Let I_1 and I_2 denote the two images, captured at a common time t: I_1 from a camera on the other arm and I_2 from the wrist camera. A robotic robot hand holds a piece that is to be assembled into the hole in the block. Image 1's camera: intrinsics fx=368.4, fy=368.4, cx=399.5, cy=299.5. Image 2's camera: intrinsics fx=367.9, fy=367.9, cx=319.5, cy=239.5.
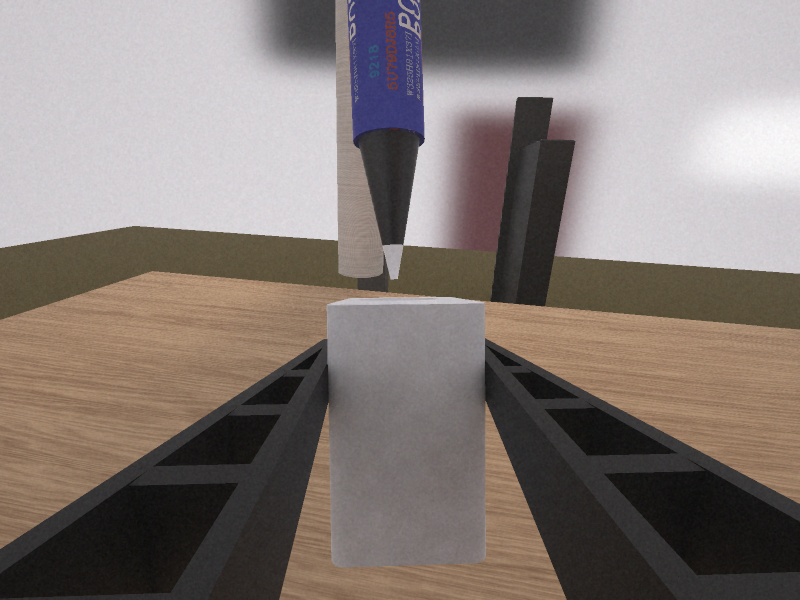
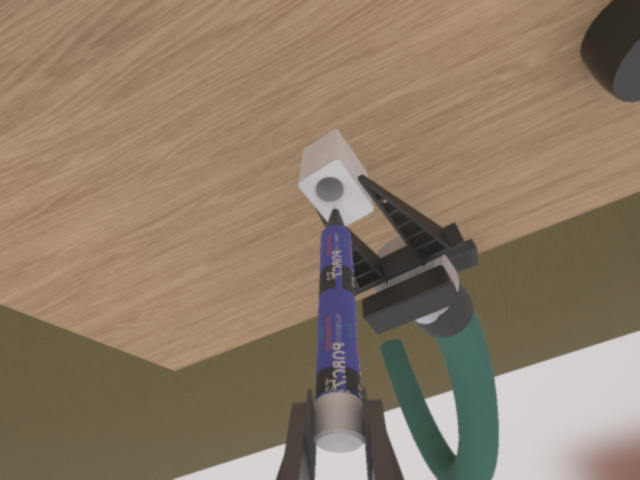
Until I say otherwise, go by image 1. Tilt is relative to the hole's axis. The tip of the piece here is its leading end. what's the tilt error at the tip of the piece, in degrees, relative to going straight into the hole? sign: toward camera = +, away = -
-2°
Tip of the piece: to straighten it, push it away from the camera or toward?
Toward
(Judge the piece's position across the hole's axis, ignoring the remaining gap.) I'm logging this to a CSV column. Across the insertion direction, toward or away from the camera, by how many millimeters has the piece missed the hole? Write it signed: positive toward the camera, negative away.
7.5
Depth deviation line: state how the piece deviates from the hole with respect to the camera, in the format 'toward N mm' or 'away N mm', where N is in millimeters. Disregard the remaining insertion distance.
toward 7.5 mm
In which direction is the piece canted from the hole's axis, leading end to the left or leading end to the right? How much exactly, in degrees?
Right, 1°
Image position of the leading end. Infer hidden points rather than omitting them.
(394, 279)
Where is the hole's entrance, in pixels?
(397, 299)
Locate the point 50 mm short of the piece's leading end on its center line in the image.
(386, 64)
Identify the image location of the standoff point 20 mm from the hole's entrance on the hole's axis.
(396, 222)
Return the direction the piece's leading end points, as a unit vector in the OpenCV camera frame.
[0.04, 1.00, 0.07]
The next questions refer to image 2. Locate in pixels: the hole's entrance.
(329, 191)
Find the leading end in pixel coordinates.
(335, 204)
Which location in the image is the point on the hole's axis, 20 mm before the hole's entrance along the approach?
(329, 208)
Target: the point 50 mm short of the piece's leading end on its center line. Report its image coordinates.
(336, 258)
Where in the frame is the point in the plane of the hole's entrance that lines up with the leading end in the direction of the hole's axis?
(335, 200)
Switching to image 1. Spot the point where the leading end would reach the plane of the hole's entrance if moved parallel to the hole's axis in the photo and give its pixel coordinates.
(394, 300)
